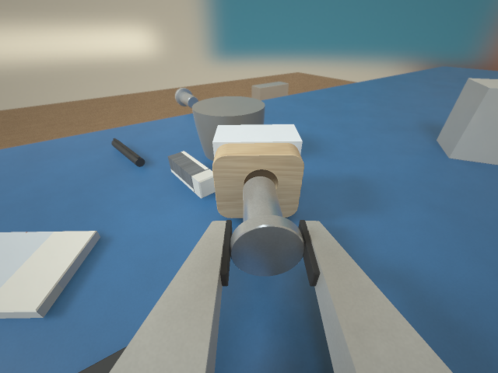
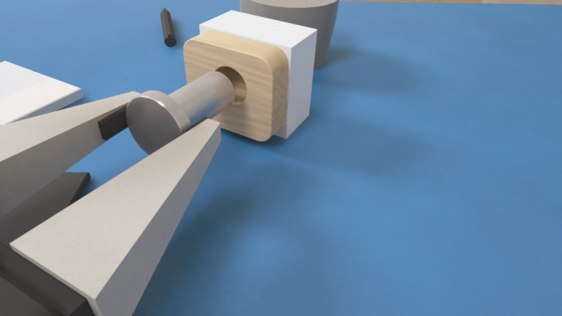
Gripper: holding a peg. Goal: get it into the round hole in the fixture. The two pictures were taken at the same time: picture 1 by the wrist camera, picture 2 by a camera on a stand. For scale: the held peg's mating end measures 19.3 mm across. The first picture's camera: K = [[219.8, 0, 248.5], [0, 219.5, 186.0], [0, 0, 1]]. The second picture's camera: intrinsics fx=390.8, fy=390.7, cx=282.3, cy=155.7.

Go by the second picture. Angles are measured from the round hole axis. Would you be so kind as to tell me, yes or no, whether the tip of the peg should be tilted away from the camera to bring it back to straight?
No

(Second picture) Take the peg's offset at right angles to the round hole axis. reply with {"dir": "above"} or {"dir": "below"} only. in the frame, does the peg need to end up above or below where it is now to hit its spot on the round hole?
{"dir": "below"}

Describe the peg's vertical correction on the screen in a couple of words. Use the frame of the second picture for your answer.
Move it down

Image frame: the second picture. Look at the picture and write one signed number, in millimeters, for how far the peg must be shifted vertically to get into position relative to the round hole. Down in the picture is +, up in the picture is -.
+1 mm
